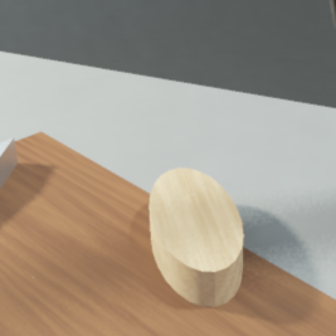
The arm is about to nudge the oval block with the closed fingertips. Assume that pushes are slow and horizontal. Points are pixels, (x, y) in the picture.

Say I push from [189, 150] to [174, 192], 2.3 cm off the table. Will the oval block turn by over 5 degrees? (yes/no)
yes
